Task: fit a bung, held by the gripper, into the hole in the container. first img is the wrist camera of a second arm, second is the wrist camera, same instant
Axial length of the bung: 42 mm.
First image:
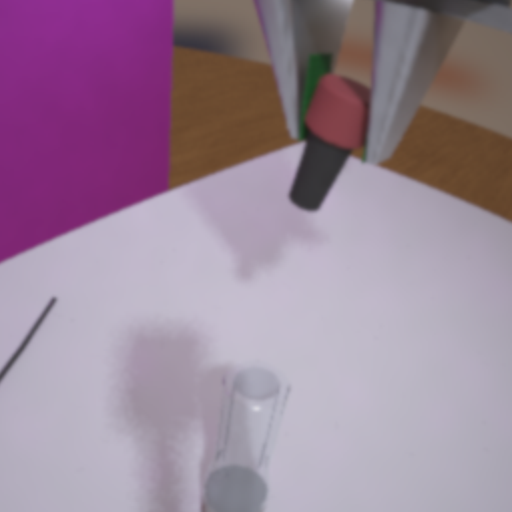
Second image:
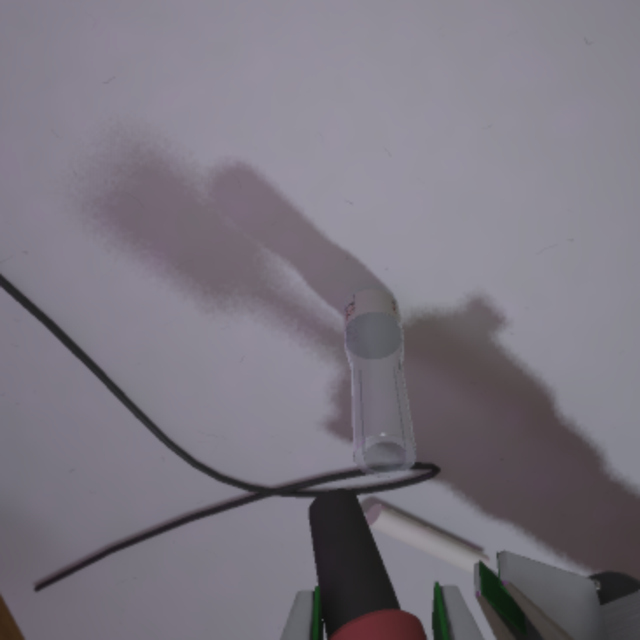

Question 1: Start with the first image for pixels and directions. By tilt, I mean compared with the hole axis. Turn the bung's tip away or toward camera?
toward

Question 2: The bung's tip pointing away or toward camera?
away

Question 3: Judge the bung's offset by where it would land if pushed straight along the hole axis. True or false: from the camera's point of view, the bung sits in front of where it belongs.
False

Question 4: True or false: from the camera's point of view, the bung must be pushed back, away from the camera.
False

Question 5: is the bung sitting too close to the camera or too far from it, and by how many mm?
too far from the camera, 41.0 mm

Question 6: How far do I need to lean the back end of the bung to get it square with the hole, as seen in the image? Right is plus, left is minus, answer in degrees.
-12°

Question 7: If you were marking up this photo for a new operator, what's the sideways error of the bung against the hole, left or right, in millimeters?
Right, 4.8 mm

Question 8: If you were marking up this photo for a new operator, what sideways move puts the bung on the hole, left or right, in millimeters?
Left, 4.8 mm

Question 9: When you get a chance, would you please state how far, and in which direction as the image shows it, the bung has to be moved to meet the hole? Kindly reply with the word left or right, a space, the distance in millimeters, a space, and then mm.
left 4.8 mm
